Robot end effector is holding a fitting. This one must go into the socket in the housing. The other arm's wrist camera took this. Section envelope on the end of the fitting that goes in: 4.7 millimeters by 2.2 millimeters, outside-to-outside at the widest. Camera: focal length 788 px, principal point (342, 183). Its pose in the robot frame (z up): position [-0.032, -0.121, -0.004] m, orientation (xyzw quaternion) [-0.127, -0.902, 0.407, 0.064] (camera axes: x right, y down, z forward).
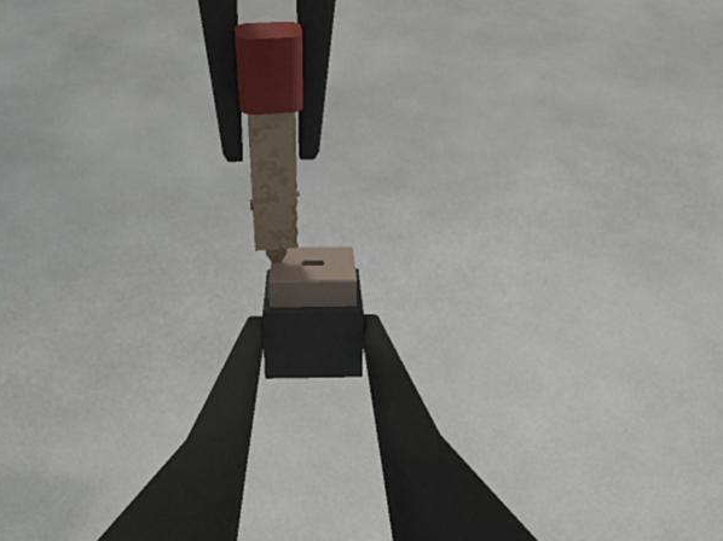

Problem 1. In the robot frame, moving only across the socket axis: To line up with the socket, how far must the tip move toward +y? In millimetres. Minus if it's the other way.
2.5
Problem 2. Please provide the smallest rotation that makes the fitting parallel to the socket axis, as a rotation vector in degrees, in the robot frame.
[11, -3, 0]
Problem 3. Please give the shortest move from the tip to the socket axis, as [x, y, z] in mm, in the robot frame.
[-7.6, 2.5, 0.1]
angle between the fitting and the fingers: 14°
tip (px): (276, 261)
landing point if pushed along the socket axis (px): (276, 262)
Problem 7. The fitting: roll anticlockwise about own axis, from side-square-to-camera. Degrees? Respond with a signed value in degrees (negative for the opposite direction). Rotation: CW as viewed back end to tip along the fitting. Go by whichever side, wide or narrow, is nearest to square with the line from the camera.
3
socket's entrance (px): (312, 262)
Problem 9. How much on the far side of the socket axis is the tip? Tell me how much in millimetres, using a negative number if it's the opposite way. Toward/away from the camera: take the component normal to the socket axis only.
0.7
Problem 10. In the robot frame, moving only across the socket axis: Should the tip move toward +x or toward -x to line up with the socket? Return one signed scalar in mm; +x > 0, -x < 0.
-7.6
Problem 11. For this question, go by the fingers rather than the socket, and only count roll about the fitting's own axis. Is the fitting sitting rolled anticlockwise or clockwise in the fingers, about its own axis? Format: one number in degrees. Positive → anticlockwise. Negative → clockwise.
2
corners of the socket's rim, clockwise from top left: (301, 260), (323, 260), (324, 265), (301, 265)
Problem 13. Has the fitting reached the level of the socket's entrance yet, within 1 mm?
yes
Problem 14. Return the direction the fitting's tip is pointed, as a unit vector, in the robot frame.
[0.04, 0.13, -0.99]
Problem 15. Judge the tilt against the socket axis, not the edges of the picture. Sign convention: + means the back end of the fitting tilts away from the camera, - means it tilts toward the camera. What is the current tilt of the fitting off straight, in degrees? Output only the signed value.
-12
